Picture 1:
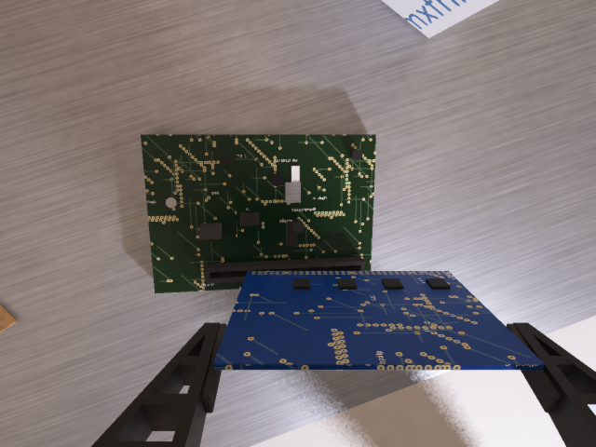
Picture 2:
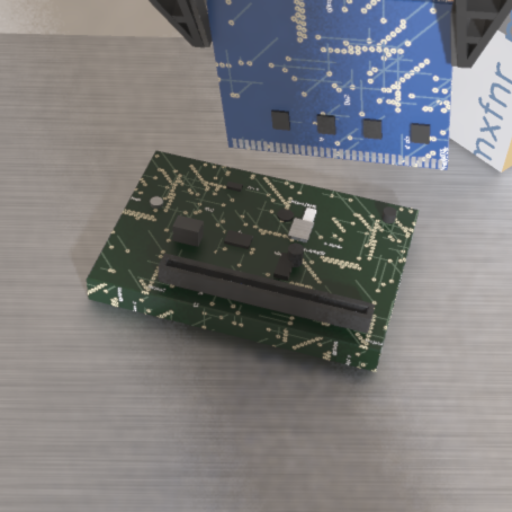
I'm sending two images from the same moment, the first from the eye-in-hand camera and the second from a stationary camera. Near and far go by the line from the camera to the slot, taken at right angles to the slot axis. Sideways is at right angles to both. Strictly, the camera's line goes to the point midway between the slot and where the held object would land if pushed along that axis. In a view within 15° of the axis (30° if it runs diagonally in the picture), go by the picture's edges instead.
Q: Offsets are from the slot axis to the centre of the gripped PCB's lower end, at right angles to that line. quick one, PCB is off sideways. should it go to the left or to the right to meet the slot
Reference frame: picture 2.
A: to the left
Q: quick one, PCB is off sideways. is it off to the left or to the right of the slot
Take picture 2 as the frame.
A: to the right
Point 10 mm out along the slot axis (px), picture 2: (267, 264)
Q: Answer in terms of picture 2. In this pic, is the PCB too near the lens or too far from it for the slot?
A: Too far
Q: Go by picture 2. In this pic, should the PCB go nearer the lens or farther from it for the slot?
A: Nearer
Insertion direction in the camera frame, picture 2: [-0.04, 0.64, 0.77]
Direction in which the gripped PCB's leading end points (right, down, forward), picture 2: [0.11, 0.64, 0.76]
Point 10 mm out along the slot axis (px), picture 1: (290, 279)
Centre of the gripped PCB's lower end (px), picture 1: (347, 272)
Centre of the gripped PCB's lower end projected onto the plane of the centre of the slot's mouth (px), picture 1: (320, 239)
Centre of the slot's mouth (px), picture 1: (287, 271)
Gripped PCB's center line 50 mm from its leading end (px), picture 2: (327, 12)
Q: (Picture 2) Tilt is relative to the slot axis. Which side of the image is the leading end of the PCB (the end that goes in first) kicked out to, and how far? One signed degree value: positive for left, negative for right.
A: -9°
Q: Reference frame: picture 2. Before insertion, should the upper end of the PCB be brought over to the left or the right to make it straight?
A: right
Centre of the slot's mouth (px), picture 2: (265, 285)
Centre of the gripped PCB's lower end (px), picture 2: (335, 157)
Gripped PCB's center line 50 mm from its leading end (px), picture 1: (373, 352)
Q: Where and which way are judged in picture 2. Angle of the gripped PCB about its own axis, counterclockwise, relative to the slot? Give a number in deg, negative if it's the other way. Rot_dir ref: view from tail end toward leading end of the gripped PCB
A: 0
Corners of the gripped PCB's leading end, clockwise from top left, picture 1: (251, 270), (444, 270), (443, 275), (251, 275)
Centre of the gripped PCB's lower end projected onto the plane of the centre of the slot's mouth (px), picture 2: (320, 265)
